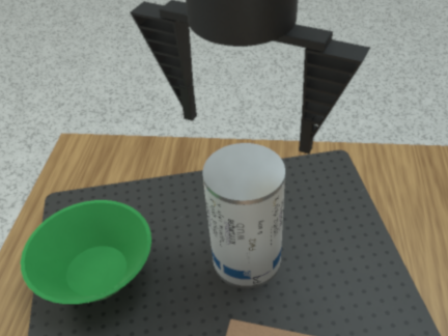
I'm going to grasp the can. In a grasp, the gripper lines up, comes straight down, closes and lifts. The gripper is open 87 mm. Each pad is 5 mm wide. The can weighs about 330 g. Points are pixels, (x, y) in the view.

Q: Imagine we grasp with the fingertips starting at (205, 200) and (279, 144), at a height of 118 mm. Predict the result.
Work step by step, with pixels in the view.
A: Way in: clear.
The fingers overlap it by 4 mm from their tips.
Width at the pads: 65 mm
Once gripped, the pads press on it head-on.
Weight: about 330 g
Center of mass: (245, 219), 3 mm horizontally from the middle of where it's gripped
The pads can hold that.
Answer: It's held firmly, and lifts cleanly.
